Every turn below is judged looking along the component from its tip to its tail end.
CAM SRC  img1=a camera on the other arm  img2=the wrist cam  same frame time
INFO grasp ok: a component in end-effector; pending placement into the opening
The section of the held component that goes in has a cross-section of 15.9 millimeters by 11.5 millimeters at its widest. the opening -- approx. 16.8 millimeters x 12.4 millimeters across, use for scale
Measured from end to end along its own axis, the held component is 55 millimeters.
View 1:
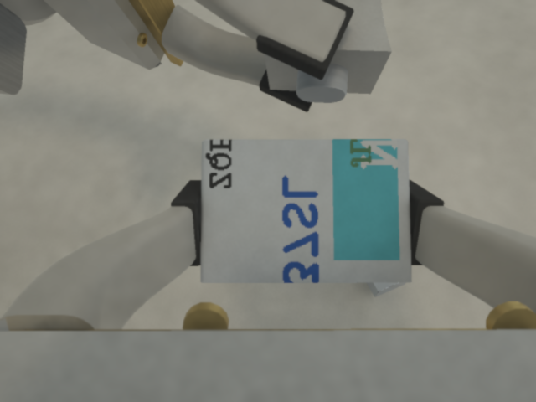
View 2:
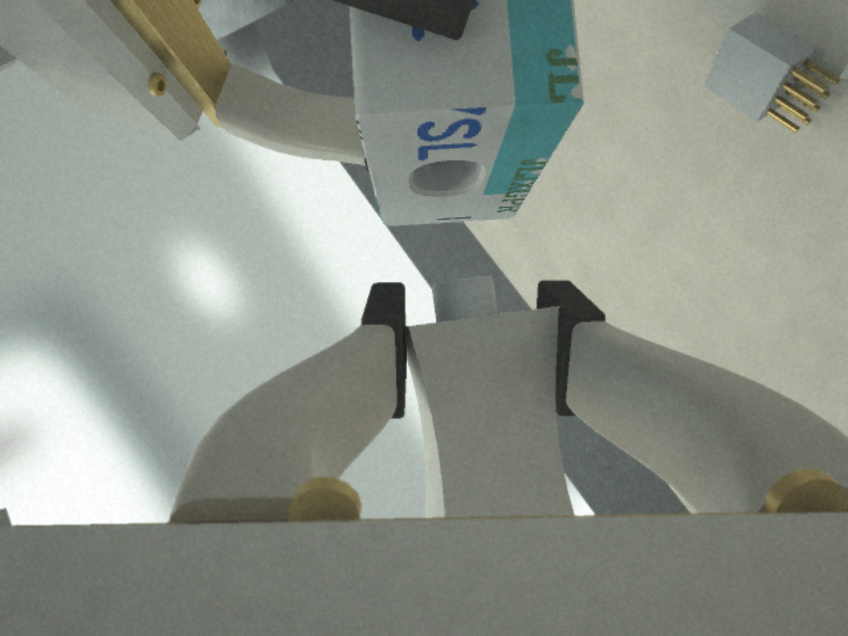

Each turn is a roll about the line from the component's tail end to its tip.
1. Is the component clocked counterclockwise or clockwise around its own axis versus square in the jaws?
Counterclockwise
